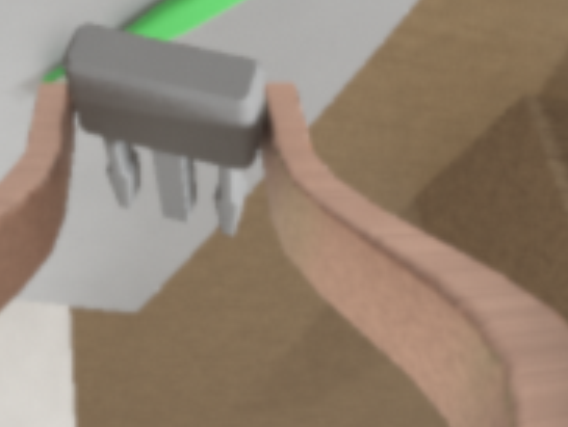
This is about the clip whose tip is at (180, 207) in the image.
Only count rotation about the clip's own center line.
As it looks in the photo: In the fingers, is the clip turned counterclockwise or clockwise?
Clockwise
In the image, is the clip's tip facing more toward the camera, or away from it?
Away
